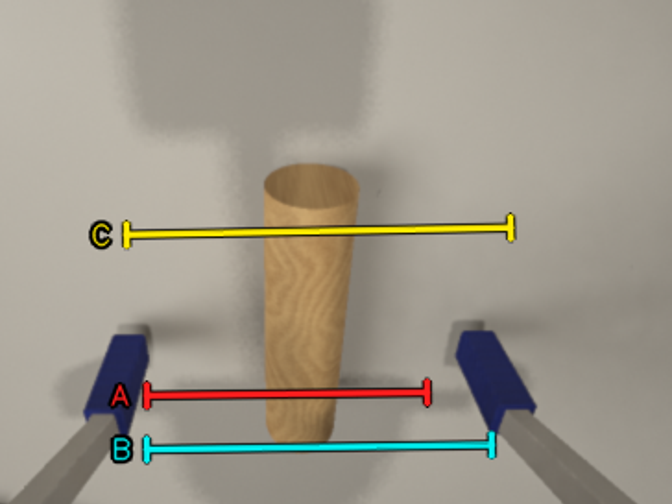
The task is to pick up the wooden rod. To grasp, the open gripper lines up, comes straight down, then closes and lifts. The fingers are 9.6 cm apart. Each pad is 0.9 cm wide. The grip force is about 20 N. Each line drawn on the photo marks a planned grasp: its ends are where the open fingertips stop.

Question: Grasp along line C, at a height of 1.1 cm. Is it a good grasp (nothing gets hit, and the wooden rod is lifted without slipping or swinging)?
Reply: Yes
